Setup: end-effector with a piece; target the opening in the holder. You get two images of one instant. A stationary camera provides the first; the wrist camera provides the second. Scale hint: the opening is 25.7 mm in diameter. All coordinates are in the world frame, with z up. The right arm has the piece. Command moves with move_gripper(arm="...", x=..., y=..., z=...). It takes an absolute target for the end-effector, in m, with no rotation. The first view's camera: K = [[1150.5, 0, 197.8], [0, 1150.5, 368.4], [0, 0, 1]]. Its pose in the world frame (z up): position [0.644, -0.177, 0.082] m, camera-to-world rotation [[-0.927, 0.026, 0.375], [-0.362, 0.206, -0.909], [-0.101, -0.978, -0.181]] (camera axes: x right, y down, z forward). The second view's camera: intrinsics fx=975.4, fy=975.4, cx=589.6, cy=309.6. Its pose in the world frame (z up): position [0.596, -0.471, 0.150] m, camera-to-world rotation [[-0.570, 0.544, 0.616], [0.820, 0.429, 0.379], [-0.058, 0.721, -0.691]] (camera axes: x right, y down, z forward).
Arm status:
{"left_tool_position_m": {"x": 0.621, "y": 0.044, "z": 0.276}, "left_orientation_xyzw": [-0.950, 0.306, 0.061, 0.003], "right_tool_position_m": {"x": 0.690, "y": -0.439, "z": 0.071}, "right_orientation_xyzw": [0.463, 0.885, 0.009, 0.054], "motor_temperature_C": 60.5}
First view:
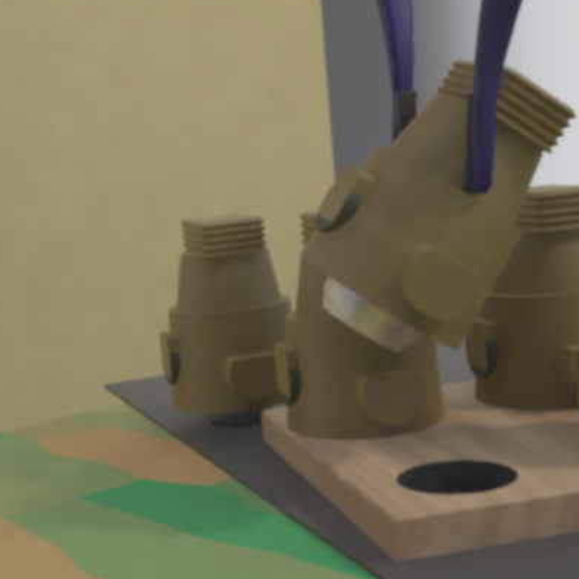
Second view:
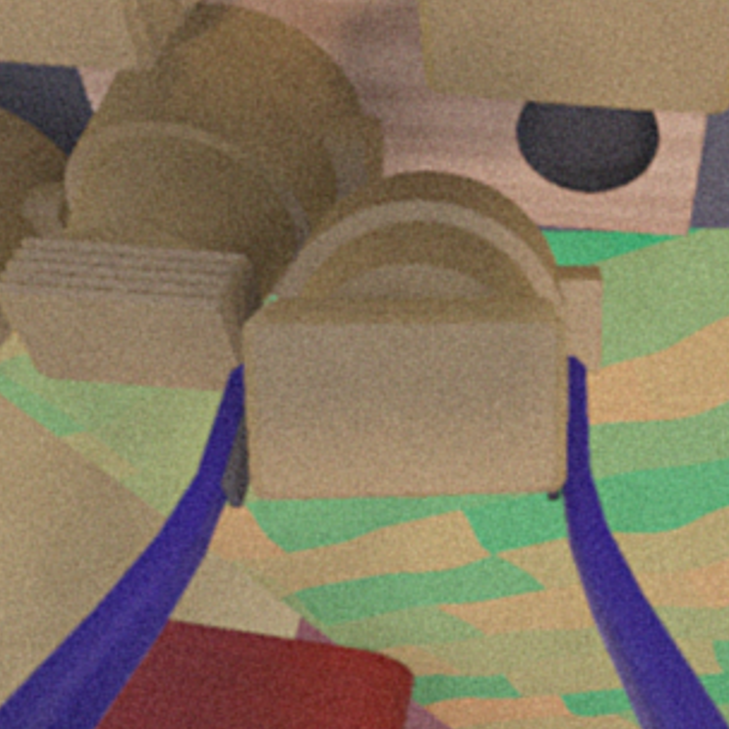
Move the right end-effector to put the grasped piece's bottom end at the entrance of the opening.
move_gripper(arm="right", x=0.668, y=-0.425, z=0.040)
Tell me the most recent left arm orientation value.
[-0.950, 0.306, 0.061, 0.003]
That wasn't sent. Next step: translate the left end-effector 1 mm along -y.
move_gripper(arm="left", x=0.621, y=0.043, z=0.276)
